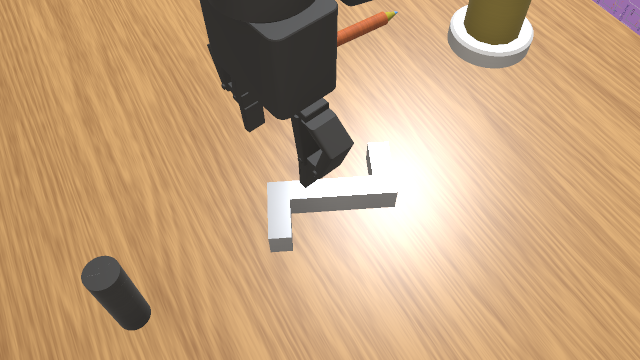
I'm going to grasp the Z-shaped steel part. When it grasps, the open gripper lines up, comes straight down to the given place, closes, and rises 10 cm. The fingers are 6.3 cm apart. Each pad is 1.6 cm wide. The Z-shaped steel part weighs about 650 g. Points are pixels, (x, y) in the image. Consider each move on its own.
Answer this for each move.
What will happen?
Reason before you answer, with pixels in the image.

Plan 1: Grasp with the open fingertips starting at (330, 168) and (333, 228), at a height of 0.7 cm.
Way in: clear.
The fingers overlap it by 1.7 cm from their tips.
Width at the pads: 1.9 cm
Once gripped, the pads press on it head-on.
Weight: about 650 g
Center of mass: (331, 194), 0.1 cm horizontally from the middle of where it's gripped
The pads can hold that.
Answer: It's held firmly, and lifts cleanly.

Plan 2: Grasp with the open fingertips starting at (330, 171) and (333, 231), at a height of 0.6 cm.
Way in: clear.
The fingers overlap it by 1.8 cm from their tips.
Width at the pads: 1.9 cm
Once gripped, the pads press on it head-on.
Weight: about 650 g
Center of mass: (331, 194), 0.1 cm horizontally from the middle of where it's gripped
The pads can hold that.
Answer: It's held firmly, and lifts cleanly.

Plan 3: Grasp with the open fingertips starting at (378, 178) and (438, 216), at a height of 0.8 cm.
Way in: a finger hits the Z-shaped steel part at (374, 174).
Answer: A finger hits the Z-shaped steel part on the way in.

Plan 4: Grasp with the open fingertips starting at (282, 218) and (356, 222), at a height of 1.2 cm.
Way in: a finger hits the Z-shaped steel part at (280, 219).
Answer: A finger hits the Z-shaped steel part on the way in.

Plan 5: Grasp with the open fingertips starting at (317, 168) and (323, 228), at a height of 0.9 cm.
Way in: clear.
The fingers overlap it by 1.4 cm from their tips.
Width at the pads: 1.8 cm
Once gripped, the pads press on it head-on.
Weight: about 650 g
Center of mass: (331, 194), 1.0 cm horizontally from the middle of where it's gripped
The pads can hold that.
Answer: It's held firmly, and lifts cleanly.
